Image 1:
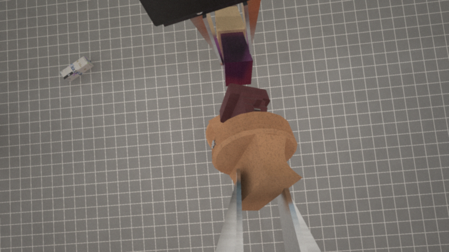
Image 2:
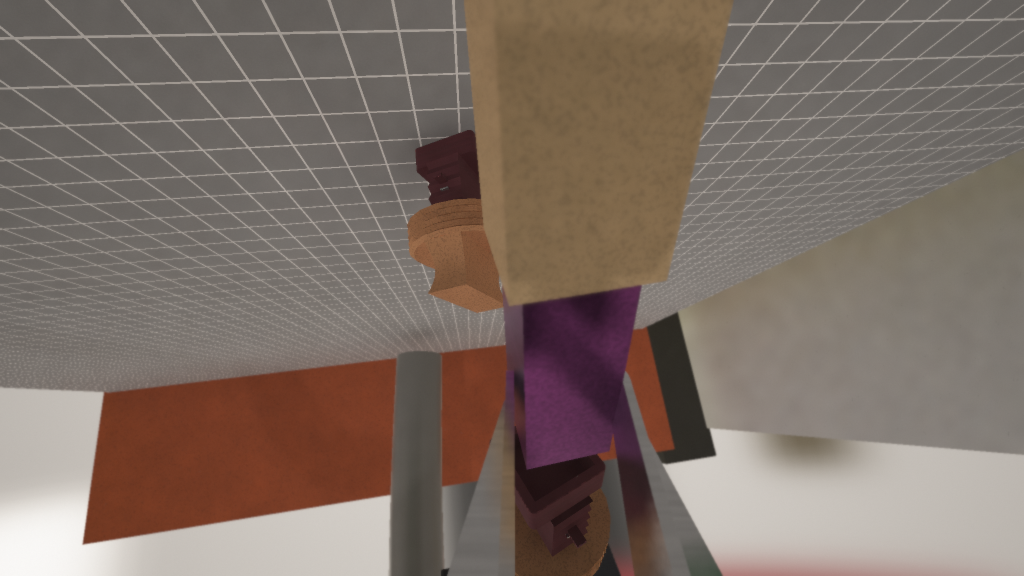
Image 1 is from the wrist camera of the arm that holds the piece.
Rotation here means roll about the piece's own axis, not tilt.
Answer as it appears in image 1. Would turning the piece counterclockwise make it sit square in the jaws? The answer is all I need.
Yes
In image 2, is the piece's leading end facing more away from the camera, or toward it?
Toward
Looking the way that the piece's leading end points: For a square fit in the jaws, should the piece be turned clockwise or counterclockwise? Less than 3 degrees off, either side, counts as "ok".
Counterclockwise
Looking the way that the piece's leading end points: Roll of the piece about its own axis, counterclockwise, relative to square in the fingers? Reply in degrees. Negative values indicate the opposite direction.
-18
